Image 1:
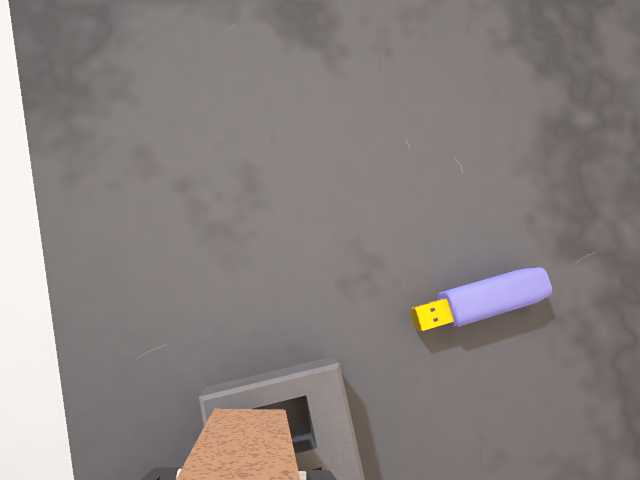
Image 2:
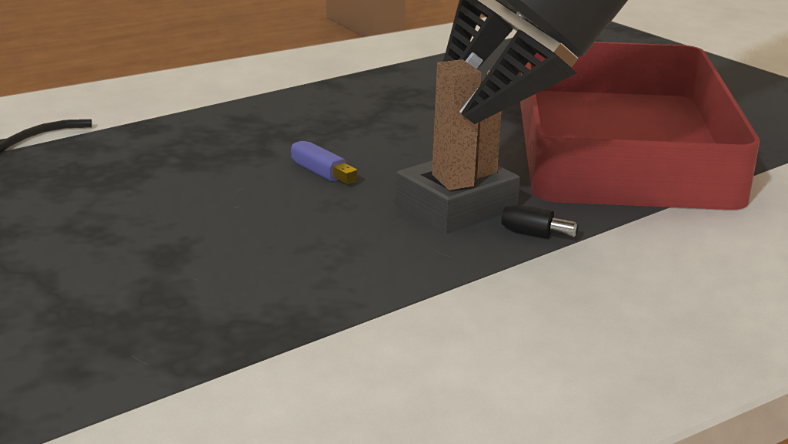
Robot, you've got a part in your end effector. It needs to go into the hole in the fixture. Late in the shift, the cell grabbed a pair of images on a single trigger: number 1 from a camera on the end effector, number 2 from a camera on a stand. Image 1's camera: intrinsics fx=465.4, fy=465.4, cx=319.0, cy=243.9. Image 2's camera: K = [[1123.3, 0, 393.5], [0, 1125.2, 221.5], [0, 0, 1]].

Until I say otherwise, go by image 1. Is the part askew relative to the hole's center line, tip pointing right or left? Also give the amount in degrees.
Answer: Right, 1°

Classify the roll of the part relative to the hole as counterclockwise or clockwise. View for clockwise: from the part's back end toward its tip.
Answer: Clockwise

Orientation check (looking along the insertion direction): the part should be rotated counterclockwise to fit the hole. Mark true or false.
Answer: True

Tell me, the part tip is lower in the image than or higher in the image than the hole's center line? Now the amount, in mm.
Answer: Lower, 0.5 mm
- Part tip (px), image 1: [248, 435]
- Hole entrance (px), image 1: [276, 430]
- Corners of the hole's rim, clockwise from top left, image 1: [234, 413], [306, 395], [317, 448], [244, 467]
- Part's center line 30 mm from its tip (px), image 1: [243, 469]
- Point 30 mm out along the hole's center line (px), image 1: [280, 462]
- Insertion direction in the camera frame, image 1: [-0.13, 0.15, 0.98]
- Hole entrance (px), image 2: [444, 178]
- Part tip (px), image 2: [452, 180]
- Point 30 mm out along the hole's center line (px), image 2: [446, 124]
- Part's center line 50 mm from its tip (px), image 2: [457, 89]
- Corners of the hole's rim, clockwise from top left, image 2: [420, 174], [442, 167], [469, 181], [446, 188]
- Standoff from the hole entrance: 1.8 mm
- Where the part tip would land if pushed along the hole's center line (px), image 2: [452, 183]
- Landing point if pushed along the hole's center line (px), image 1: [248, 433]
